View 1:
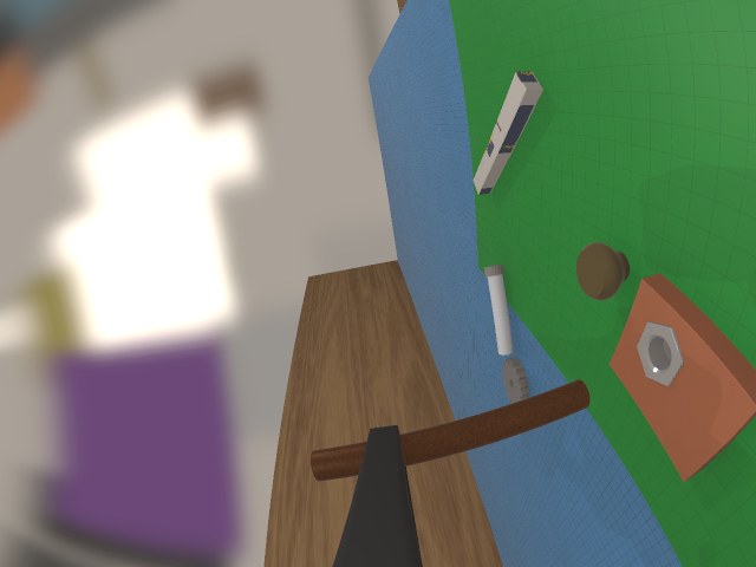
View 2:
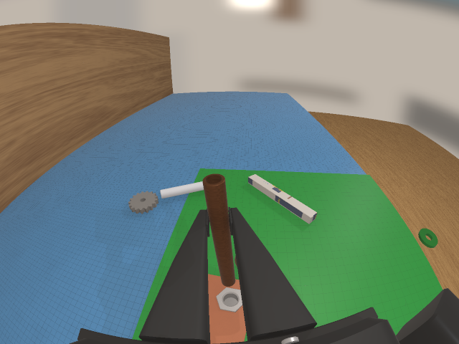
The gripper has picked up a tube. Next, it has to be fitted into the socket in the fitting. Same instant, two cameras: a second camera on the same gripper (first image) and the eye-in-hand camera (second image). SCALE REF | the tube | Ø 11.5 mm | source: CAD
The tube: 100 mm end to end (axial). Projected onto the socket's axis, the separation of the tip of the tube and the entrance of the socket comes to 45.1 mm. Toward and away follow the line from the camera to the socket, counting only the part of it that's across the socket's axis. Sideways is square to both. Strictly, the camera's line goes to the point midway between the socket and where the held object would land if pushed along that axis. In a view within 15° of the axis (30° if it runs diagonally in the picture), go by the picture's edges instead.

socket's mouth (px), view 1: (657, 354)
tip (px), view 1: (581, 393)
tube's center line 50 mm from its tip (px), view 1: (455, 437)
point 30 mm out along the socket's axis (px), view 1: (608, 375)
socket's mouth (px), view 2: (230, 299)
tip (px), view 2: (228, 280)
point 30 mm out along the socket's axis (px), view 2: (230, 285)
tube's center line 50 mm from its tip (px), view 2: (222, 243)
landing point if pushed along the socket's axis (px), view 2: (229, 301)
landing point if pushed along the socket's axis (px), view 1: (661, 360)

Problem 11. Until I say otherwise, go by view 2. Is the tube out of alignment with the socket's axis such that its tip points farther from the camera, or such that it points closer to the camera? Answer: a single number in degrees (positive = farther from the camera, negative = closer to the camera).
0

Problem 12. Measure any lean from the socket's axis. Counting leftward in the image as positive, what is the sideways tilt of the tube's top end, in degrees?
3°

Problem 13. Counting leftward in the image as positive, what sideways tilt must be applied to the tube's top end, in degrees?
-3°

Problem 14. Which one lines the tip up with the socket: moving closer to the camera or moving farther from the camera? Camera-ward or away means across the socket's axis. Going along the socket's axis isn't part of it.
farther

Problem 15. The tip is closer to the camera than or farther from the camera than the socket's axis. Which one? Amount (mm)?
closer, 3 mm

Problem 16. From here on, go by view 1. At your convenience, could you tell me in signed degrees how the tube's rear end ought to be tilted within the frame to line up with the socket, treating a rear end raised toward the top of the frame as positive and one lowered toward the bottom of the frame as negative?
+2°

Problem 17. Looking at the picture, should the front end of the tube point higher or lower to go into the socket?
lower
